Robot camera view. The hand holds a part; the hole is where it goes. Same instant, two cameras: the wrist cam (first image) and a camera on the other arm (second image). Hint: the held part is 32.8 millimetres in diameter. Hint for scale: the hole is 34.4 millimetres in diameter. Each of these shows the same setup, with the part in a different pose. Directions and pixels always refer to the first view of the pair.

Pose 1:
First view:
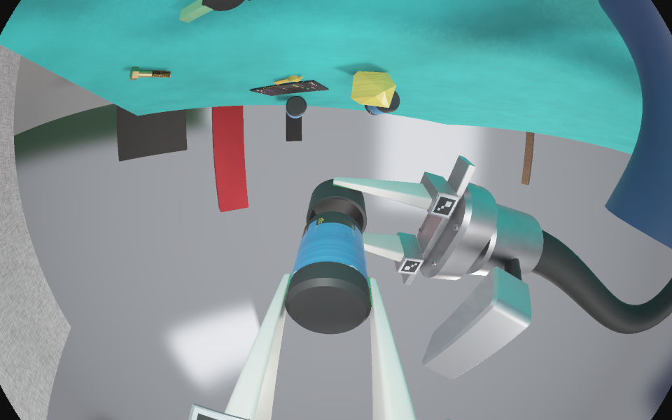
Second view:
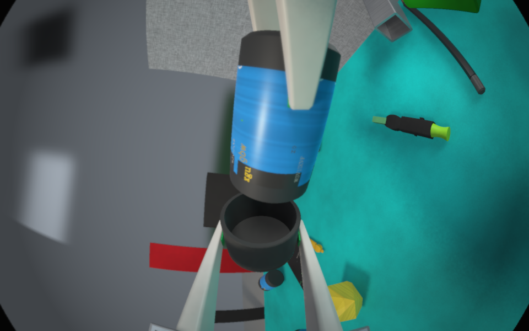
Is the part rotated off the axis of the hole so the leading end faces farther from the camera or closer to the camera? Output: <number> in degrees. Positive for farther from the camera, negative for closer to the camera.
8
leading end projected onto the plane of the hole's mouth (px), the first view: [334, 217]
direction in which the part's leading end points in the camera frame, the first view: [0.03, -0.43, 0.90]

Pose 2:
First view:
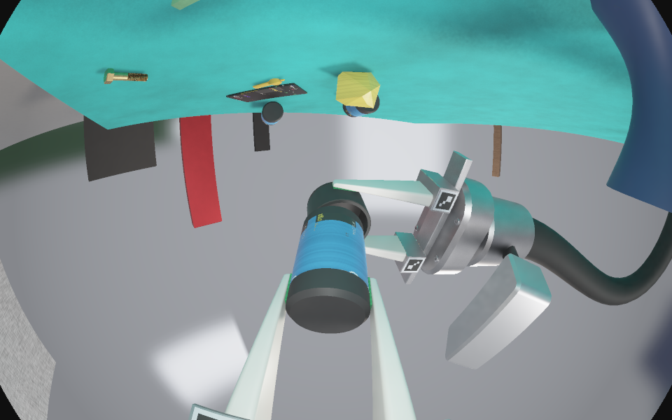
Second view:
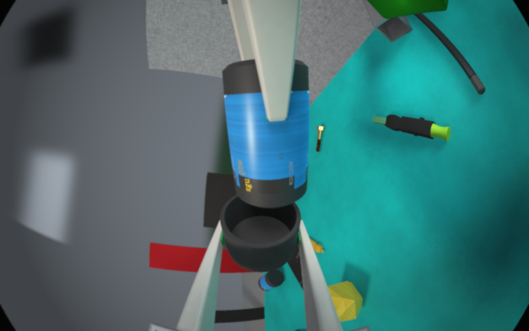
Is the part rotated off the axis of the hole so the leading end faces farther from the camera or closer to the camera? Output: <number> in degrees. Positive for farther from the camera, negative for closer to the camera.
0
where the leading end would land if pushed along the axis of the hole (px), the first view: [331, 219]
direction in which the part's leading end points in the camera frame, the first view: [0.03, -0.55, 0.83]

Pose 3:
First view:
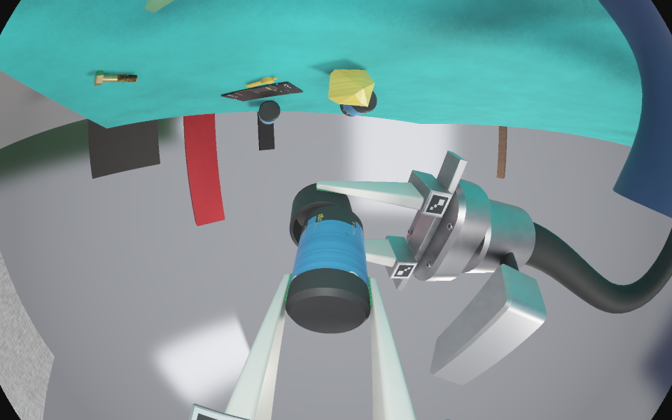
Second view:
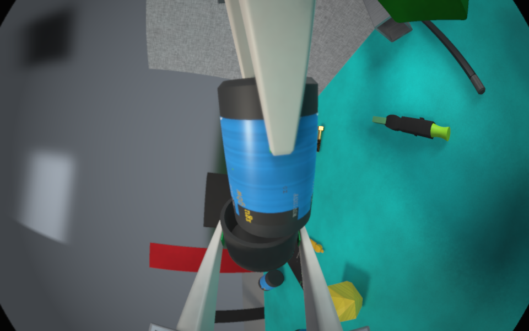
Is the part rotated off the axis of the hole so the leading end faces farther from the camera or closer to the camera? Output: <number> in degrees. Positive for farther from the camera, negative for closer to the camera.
-1
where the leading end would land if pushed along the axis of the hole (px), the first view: [332, 224]
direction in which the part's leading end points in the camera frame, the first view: [0.03, -0.55, 0.83]

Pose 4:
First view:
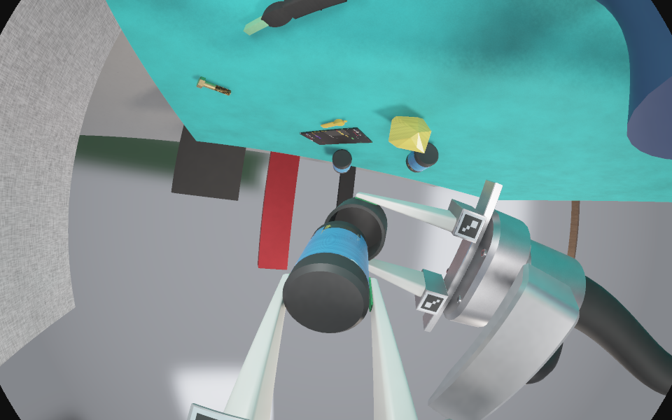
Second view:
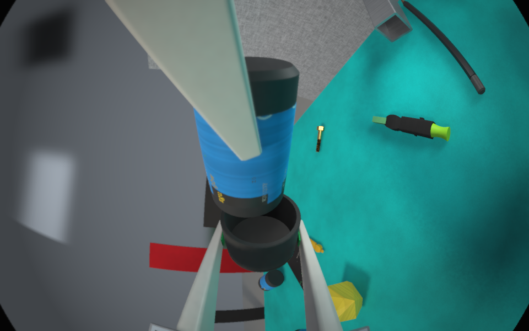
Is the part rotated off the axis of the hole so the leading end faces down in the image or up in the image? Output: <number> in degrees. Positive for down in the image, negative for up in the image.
-1
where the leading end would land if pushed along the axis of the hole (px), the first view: [343, 240]
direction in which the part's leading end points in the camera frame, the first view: [0.11, -0.24, 0.96]

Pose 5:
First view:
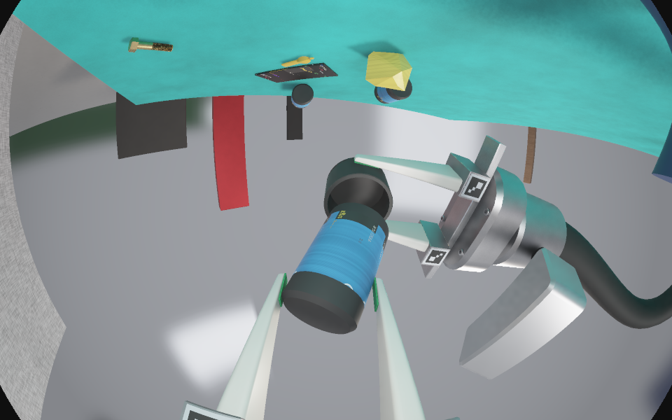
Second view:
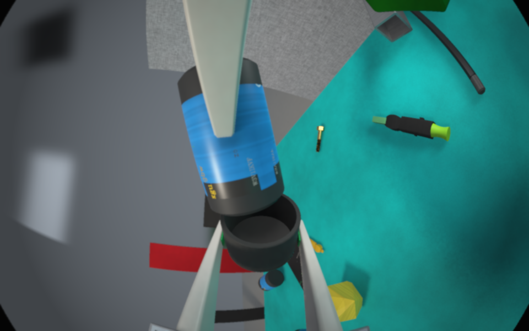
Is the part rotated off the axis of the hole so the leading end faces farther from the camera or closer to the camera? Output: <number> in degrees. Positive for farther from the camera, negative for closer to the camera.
-6
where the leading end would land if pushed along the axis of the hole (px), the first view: [358, 213]
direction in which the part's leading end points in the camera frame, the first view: [0.37, -0.63, 0.69]
